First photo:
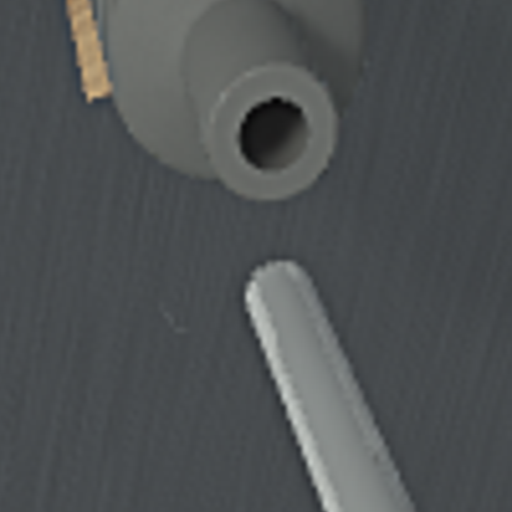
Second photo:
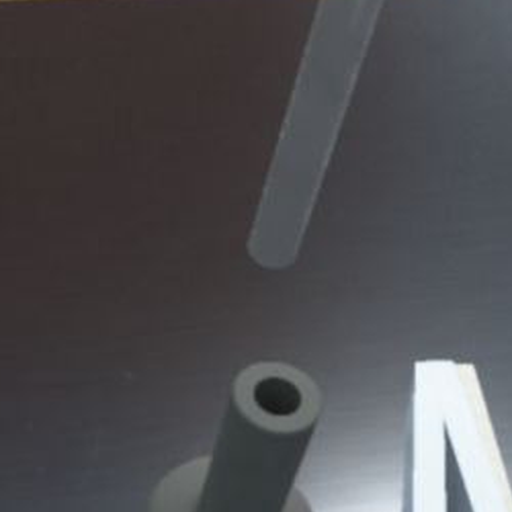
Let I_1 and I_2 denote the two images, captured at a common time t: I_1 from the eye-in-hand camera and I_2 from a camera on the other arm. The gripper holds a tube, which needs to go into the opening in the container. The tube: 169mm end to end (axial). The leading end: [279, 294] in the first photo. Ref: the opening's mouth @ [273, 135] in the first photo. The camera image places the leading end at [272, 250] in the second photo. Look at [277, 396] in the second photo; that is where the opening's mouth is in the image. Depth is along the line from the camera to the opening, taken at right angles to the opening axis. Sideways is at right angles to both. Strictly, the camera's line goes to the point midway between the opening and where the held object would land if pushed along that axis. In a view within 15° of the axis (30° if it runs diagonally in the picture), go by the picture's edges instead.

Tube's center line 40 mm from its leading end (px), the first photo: [343, 447]
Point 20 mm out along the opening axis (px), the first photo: [297, 192]
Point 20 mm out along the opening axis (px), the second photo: [308, 305]
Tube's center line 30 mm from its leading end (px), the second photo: [331, 62]
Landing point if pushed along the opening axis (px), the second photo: [230, 391]
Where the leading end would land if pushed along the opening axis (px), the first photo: [246, 202]

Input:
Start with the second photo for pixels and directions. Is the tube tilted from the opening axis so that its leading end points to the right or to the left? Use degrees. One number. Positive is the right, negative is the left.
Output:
-1

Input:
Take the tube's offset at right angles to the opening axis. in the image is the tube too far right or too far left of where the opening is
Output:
too far left

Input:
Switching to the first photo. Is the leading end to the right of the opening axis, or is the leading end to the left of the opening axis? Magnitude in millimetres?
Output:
Left, 4.9 mm

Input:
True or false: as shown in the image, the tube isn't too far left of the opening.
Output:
False
